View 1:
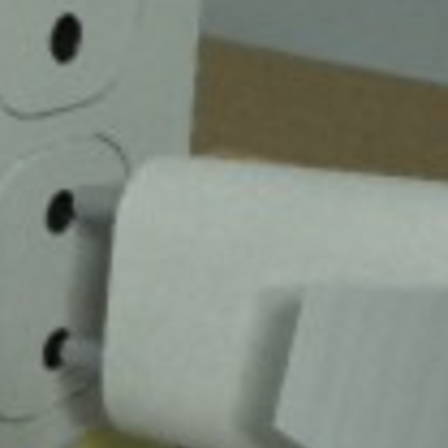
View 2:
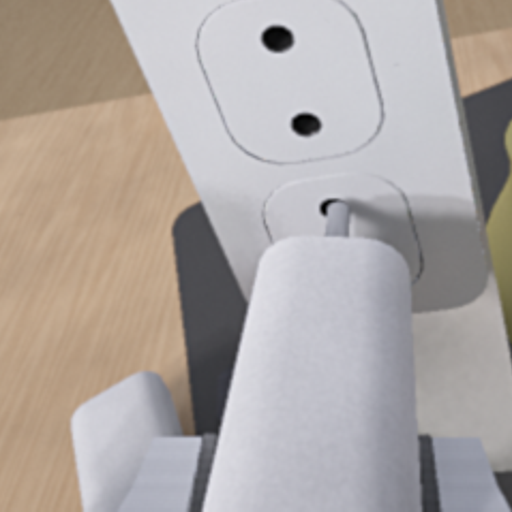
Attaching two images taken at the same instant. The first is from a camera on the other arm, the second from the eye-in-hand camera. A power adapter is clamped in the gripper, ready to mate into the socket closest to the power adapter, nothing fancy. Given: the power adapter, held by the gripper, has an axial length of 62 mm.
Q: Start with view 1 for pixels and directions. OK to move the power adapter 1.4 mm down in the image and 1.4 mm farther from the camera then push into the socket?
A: Not yet. Swing the power adapter's rear end 7° down in the image and 3° farther from the camera, pivoting on its tip. Twist it 13° counterclockwise, as seen from its rear end. Then make that move, and slide it straight in.

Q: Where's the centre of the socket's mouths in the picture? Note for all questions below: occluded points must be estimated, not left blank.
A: (59, 282)

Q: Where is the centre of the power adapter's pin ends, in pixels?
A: (75, 276)

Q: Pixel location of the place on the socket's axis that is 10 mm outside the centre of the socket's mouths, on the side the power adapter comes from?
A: (119, 304)

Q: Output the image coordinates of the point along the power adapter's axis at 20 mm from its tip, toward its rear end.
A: (205, 300)

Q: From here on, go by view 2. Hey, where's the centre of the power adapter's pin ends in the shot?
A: (339, 248)

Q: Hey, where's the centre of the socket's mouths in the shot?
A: (344, 241)

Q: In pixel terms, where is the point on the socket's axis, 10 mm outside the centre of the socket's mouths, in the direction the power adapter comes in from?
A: (343, 283)

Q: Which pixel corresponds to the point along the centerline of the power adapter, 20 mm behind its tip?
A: (332, 329)

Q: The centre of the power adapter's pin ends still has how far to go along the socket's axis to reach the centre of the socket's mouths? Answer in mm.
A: 3.2 mm

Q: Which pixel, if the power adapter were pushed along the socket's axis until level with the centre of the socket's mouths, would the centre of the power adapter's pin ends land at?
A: (339, 235)

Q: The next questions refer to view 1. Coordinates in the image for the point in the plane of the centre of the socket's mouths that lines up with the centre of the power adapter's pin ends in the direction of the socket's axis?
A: (56, 269)
